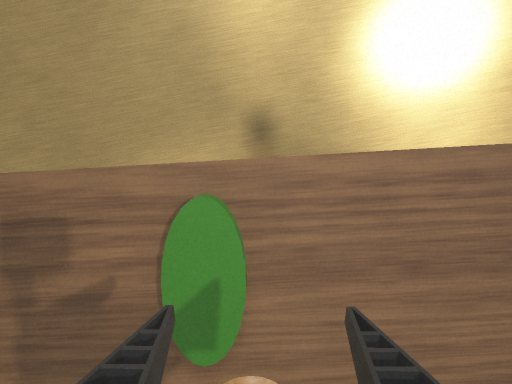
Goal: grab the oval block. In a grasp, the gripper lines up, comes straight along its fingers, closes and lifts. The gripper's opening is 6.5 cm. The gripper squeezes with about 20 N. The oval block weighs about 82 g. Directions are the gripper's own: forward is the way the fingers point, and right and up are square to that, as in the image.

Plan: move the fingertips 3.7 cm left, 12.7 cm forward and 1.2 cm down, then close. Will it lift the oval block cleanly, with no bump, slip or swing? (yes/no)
no

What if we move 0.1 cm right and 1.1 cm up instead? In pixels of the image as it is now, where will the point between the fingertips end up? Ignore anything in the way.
[261, 291]

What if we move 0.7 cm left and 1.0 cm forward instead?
[242, 295]

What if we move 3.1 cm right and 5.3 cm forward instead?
[320, 240]
